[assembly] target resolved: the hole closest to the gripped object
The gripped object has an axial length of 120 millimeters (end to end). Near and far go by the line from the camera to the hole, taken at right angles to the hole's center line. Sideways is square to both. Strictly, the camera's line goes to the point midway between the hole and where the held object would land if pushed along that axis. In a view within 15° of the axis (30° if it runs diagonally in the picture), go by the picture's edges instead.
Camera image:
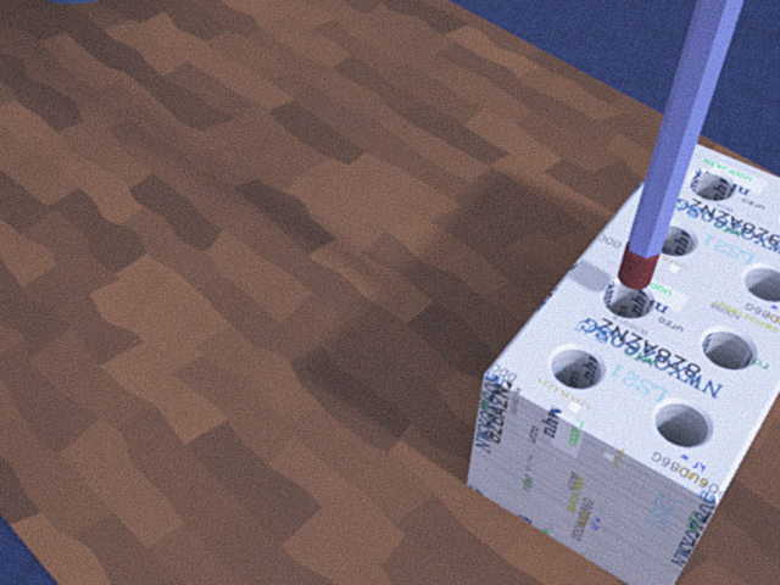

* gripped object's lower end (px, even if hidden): (633, 280)
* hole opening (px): (627, 298)
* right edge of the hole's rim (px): (650, 305)
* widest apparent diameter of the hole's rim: 49 px
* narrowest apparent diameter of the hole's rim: 34 px
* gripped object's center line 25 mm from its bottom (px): (656, 205)
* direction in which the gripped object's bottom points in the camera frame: [-0.03, 0.67, 0.74]
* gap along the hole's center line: 7 mm
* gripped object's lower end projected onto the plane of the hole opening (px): (627, 298)
